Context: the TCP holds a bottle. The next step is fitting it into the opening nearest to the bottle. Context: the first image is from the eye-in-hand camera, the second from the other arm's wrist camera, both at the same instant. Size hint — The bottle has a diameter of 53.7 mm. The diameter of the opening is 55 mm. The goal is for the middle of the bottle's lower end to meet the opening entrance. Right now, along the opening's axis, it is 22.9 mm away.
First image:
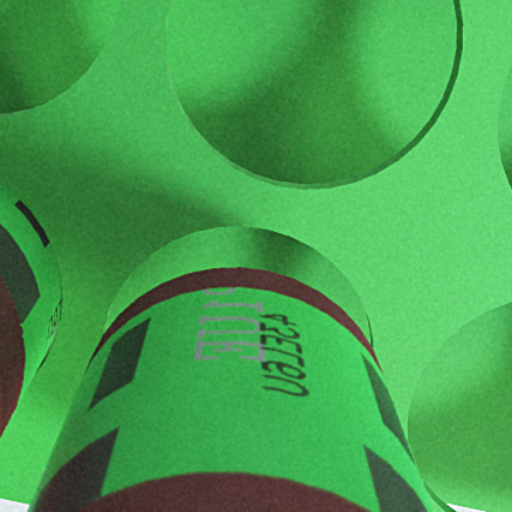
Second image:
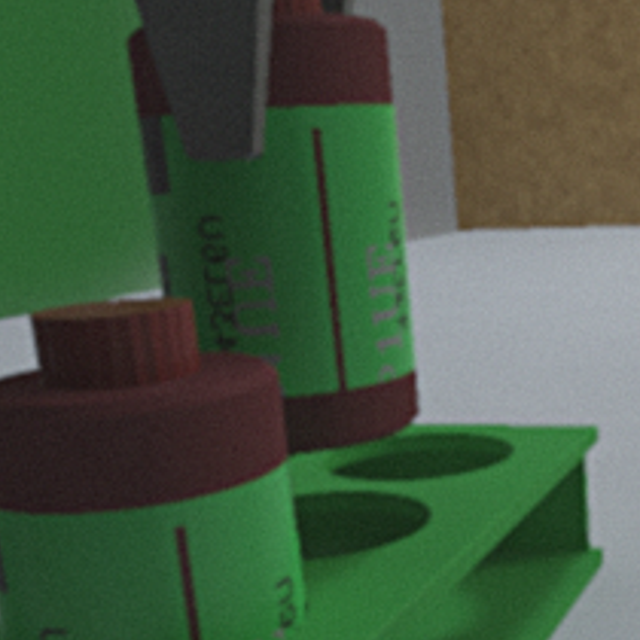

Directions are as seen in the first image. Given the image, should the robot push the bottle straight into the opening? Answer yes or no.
Yes. It's lined up and straight, so push it straight in.
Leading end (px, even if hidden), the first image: (234, 408)
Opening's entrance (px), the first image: (236, 358)
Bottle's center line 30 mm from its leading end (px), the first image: (231, 500)
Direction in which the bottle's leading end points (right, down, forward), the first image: [0.04, -0.24, 0.97]
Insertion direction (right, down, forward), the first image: [0.04, -0.25, 0.97]
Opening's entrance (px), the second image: (315, 523)
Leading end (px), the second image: (304, 428)
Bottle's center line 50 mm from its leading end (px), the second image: (278, 205)
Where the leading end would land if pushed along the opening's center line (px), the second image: (314, 523)
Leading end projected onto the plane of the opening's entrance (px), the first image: (234, 357)
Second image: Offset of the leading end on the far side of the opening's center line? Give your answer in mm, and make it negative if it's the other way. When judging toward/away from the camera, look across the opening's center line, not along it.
0
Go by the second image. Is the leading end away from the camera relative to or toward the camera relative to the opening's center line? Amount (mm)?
0 mm
